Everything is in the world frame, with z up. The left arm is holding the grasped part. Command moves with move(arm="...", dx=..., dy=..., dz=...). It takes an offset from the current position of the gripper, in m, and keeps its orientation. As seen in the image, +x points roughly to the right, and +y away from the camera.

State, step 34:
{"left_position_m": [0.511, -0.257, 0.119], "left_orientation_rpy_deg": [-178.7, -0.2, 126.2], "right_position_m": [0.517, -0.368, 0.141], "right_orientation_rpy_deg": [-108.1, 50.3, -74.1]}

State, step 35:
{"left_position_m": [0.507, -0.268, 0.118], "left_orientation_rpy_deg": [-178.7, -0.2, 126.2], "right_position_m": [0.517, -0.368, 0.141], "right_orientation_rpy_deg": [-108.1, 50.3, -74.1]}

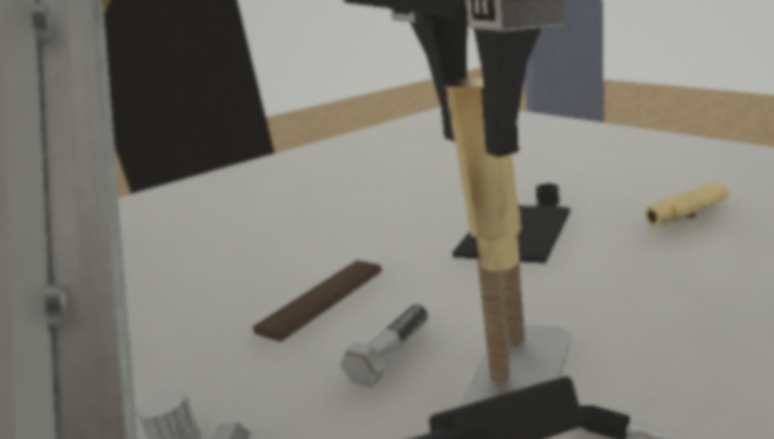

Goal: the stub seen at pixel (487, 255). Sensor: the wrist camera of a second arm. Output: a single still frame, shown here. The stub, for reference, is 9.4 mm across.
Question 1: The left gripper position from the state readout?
[0.507, -0.268, 0.118]
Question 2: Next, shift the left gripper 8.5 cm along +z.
move(arm="left", dx=0.000, dy=0.000, dz=0.085)
